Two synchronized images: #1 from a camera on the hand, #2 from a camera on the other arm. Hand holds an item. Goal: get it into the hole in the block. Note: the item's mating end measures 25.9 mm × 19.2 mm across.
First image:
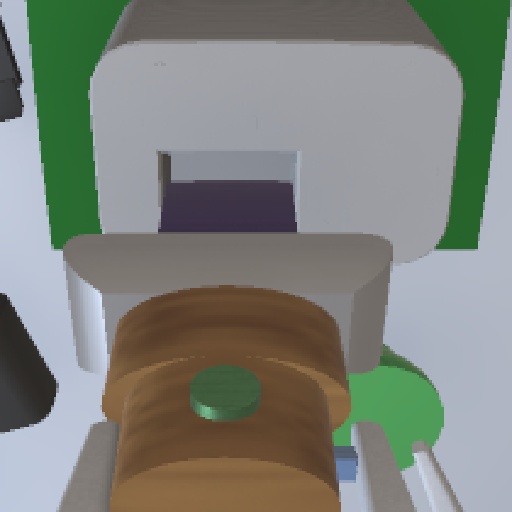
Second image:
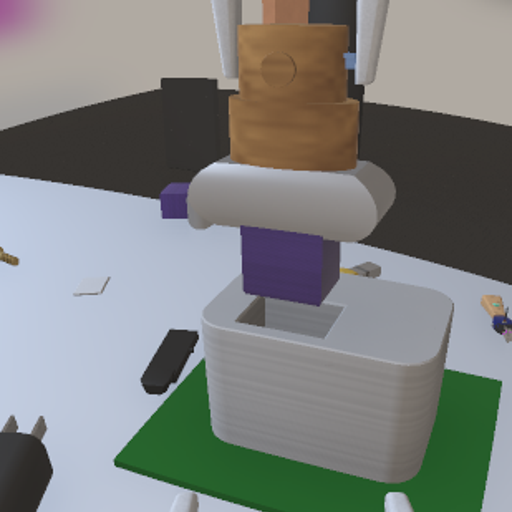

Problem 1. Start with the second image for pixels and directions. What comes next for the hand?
It's lined up and straight, so guide it straight in.
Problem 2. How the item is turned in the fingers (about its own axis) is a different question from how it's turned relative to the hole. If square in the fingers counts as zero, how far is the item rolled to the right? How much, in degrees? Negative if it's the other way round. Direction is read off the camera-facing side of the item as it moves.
0
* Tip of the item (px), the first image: (229, 219)
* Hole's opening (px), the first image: (229, 199)
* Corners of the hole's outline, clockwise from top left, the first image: (161, 153), (297, 153), (294, 244), (165, 244)
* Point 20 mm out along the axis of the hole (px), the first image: (228, 244)
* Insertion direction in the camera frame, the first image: [0.00, -0.54, 0.84]
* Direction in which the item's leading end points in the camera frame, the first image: [0.00, -0.54, 0.84]
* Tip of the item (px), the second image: (292, 287)
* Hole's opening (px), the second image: (292, 312)
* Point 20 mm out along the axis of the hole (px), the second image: (292, 257)
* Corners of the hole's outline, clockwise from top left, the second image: (264, 291), (344, 305), (323, 337), (236, 320)
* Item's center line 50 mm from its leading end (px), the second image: (292, 135)
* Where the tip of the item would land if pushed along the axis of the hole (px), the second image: (292, 312)
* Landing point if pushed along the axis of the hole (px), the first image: (229, 199)
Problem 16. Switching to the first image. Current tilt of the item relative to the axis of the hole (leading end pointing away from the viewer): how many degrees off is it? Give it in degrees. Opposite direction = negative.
0
